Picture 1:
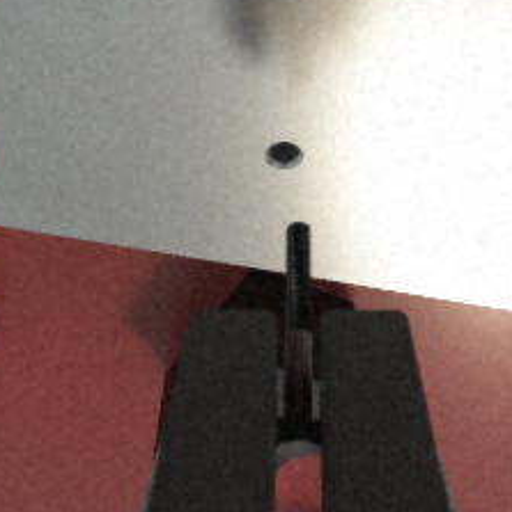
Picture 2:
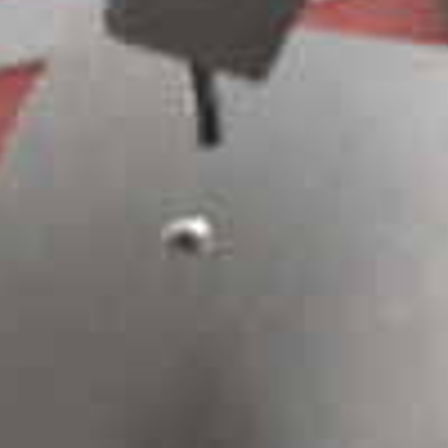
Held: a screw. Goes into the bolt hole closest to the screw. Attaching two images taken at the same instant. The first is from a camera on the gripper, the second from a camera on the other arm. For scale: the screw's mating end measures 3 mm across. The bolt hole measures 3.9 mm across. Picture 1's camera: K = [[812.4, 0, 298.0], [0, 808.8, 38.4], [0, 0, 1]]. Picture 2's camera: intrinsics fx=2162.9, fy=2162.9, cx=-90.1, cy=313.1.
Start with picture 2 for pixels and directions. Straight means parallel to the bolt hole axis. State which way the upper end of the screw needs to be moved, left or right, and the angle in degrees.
Right, 7.0 degrees
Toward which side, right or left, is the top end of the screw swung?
left
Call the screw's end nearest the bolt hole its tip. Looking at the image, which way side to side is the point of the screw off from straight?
Right
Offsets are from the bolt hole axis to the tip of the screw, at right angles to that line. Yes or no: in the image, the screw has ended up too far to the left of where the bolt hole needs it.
No
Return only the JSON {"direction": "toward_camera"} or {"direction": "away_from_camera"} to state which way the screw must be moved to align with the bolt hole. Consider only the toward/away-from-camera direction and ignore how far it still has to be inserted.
{"direction": "away_from_camera"}
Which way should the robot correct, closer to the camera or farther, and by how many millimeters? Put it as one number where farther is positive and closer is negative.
+1.9 mm
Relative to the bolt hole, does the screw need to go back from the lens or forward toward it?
Back from the lens, 1.9 mm.
